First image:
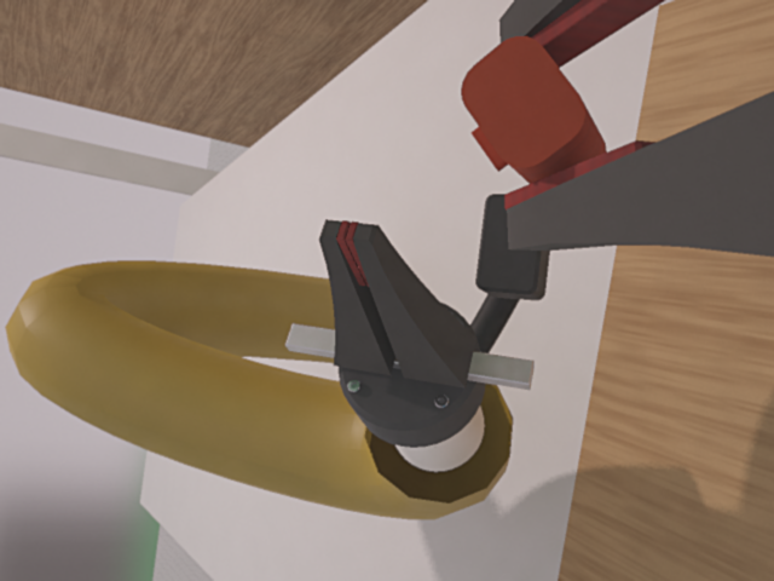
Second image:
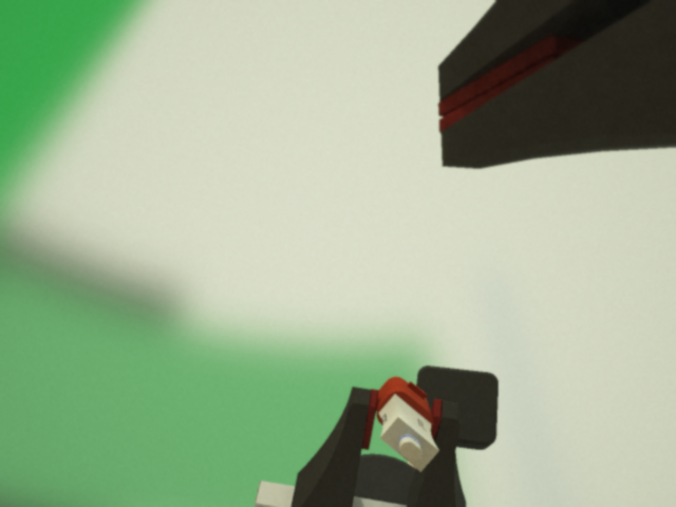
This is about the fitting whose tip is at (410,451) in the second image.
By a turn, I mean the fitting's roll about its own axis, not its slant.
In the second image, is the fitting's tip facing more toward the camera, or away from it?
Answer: toward
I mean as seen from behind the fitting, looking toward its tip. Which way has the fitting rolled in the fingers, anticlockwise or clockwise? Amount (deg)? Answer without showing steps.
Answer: 32 deg anticlockwise
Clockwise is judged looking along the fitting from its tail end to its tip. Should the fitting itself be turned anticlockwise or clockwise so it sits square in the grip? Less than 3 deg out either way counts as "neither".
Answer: clockwise
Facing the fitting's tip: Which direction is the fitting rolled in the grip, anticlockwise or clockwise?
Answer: clockwise
